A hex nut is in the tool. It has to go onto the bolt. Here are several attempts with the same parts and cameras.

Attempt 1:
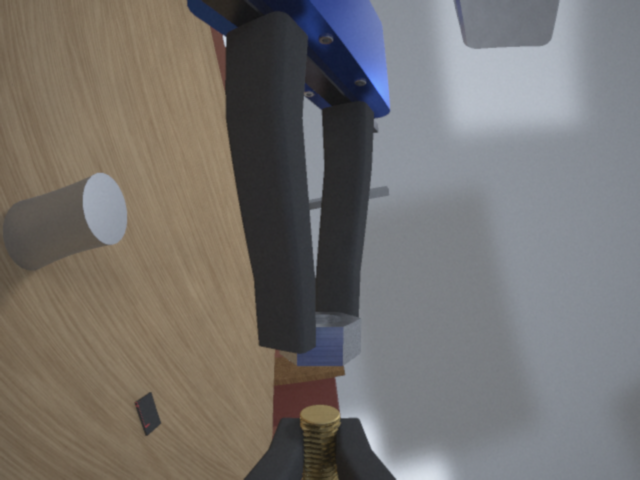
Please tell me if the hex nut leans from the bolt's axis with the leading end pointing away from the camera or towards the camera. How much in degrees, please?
0°

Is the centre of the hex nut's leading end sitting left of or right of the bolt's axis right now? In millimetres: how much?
0.0 mm

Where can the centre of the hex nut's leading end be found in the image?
x=320, y=354

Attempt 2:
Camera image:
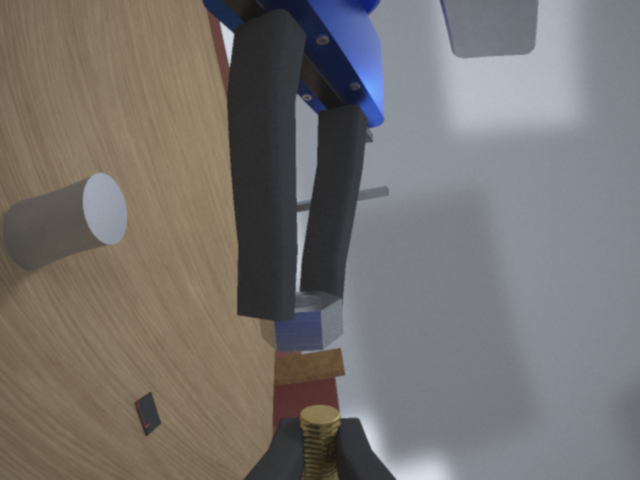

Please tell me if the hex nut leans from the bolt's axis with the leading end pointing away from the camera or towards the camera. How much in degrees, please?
7° away

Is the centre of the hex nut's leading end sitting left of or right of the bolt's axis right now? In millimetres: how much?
6.4 mm left

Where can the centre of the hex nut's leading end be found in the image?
x=302, y=336
